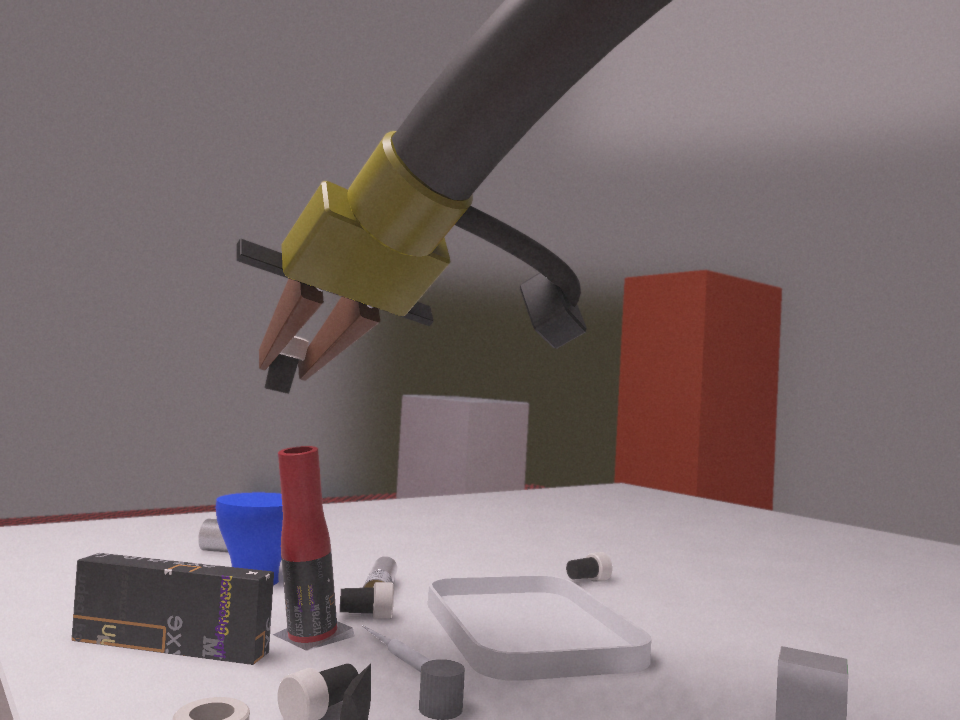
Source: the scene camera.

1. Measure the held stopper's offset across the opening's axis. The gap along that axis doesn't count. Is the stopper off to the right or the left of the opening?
It's off to the left.

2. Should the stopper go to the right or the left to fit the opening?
It should go to the right.

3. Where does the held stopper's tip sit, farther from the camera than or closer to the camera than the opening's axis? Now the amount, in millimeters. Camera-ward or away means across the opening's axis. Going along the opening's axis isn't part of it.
Can't tell exactly from this view: probably between 16 mm farther and 30 mm farther. I'd look again from closer, or from another side.

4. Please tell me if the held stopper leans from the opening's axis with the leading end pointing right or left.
Left

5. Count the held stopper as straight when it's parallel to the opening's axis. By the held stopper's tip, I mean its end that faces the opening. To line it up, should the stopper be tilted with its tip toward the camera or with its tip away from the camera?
Tilt it 8° with its tip away from the camera.

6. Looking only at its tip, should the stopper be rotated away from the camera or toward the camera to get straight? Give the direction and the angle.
Away from the camera, 8°

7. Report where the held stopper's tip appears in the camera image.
(276, 391)

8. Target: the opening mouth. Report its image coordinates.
(298, 450)

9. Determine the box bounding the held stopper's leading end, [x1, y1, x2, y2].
[264, 388, 288, 393]

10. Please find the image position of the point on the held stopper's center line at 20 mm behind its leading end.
(284, 362)

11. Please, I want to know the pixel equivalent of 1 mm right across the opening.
1.6

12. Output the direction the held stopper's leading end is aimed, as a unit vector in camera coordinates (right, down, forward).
[-0.22, 0.97, -0.13]

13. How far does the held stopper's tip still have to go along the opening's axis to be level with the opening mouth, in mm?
37 mm

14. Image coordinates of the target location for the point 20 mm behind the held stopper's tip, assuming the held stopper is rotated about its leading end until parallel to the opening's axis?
(274, 361)

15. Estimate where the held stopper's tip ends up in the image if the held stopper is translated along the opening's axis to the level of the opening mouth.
(281, 445)
